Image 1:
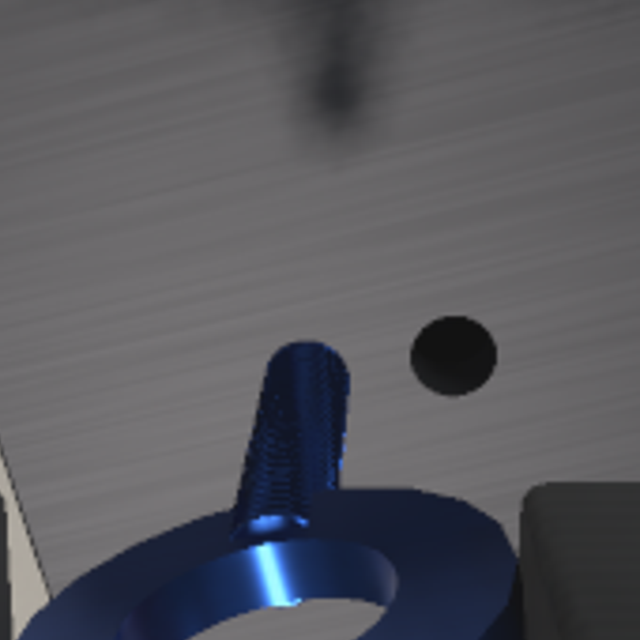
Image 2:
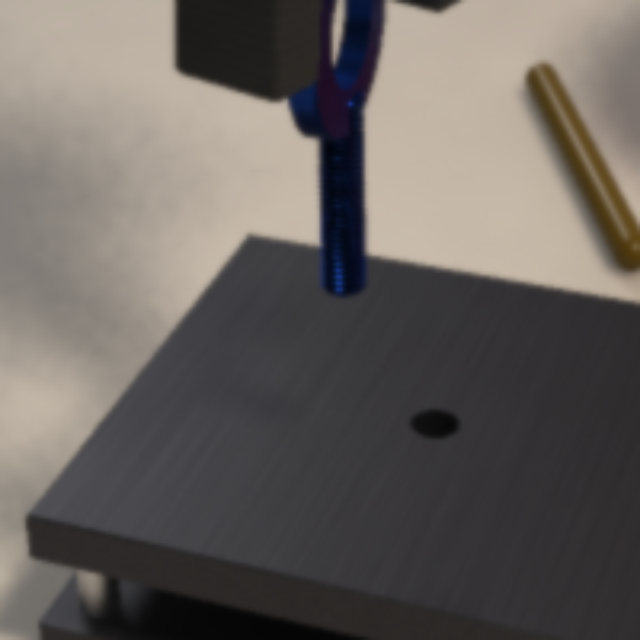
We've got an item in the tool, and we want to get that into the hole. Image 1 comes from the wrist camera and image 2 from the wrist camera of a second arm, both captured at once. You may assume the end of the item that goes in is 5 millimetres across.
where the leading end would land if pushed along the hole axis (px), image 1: (313, 260)
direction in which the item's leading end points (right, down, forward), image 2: [0.05, 0.74, 0.67]
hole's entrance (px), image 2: (435, 423)
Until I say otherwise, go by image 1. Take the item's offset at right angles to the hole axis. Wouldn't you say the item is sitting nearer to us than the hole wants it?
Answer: Yes
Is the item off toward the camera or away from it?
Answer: toward
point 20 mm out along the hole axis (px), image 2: (442, 275)
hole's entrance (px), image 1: (453, 356)
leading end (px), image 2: (344, 285)
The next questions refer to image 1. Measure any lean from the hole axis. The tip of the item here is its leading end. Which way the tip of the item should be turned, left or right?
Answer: It should be turned to the left.
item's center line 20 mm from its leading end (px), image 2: (340, 117)
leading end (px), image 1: (307, 378)
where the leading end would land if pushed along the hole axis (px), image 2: (342, 444)
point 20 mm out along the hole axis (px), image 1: (472, 482)
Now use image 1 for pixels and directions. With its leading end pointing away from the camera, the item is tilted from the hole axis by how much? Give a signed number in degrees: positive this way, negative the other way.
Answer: 1
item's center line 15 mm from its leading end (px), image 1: (288, 491)
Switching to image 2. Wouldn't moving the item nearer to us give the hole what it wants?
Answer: No
